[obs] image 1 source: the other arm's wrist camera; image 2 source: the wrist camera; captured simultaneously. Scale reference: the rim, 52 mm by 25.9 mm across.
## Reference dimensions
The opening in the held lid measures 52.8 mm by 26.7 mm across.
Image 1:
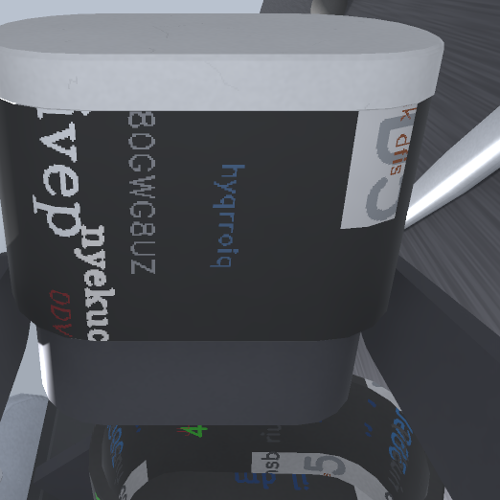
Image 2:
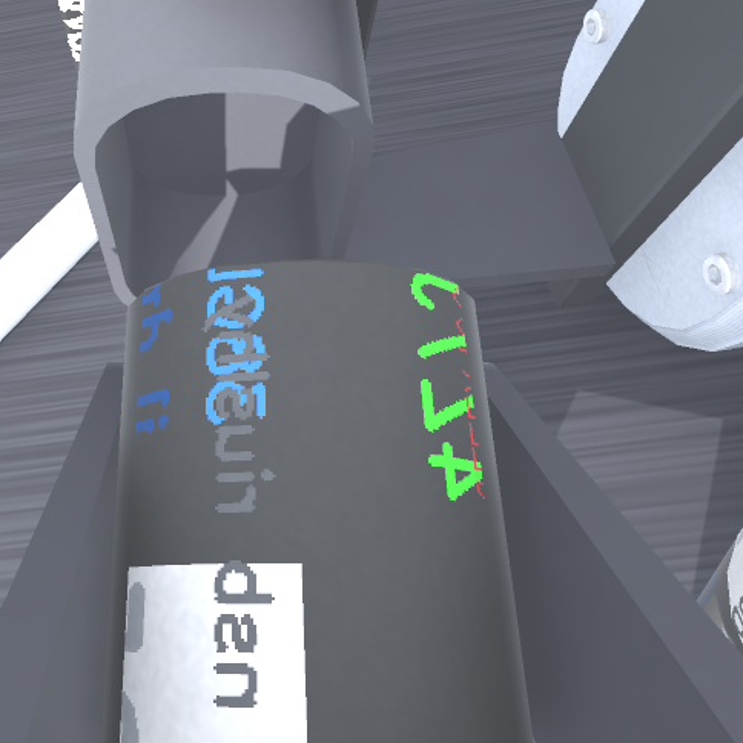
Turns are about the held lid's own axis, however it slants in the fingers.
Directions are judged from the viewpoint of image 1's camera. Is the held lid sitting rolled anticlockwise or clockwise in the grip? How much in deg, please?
clockwise, 4°
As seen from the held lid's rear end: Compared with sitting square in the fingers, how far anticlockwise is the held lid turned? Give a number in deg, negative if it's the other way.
4
